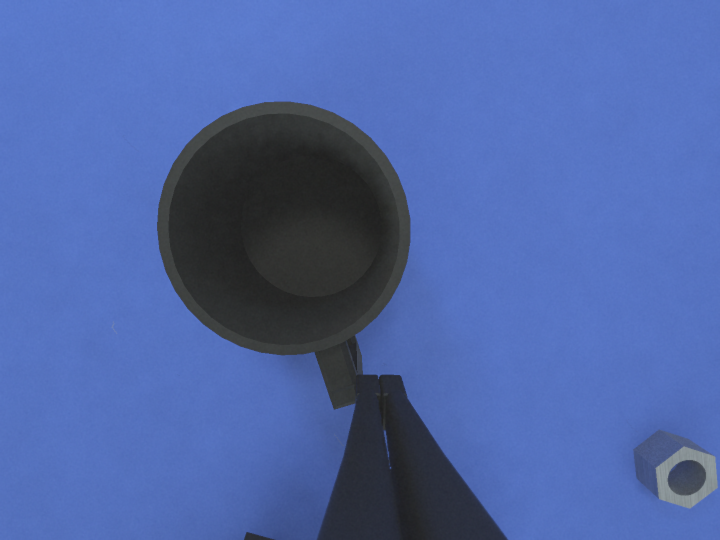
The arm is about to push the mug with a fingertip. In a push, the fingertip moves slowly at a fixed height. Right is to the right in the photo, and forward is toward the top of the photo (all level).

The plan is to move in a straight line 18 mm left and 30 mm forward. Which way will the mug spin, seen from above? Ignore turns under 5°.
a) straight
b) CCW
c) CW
a

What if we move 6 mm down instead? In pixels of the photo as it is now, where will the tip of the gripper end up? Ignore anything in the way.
[377, 384]
